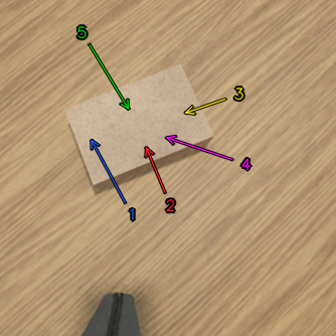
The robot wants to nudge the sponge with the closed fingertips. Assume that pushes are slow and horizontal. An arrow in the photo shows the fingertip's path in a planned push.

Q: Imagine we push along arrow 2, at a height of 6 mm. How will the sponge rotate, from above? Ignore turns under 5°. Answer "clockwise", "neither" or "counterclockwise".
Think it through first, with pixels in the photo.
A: The push goes from (165, 192) to (146, 148).
In the photo, it goes mostly up.
The center of mass is at (139, 127).
The push's line passes through the center of mass.
Pushing up, through the center of mass, slides it with almost no turn.
Answer: neither
